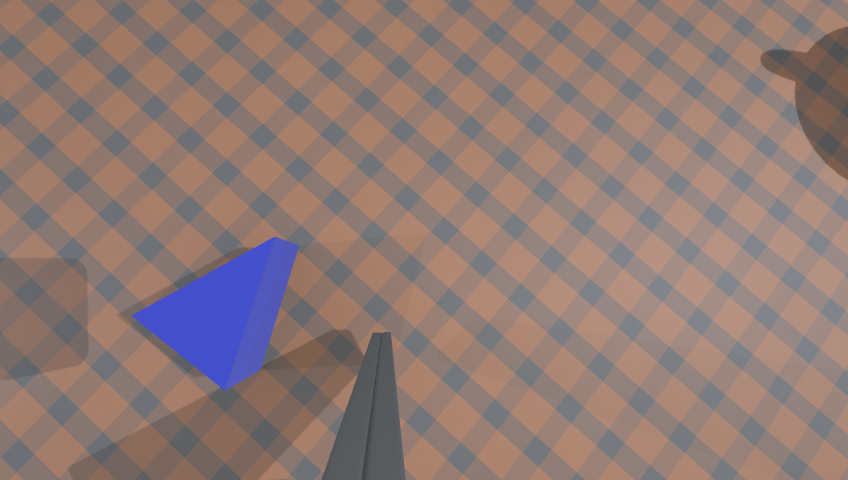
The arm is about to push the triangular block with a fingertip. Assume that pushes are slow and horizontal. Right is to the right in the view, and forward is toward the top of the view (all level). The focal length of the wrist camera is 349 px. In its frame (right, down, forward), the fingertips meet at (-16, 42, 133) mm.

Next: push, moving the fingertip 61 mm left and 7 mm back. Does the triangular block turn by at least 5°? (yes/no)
yes

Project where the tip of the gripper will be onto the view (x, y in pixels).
(217, 370)

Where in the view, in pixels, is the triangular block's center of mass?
(231, 309)
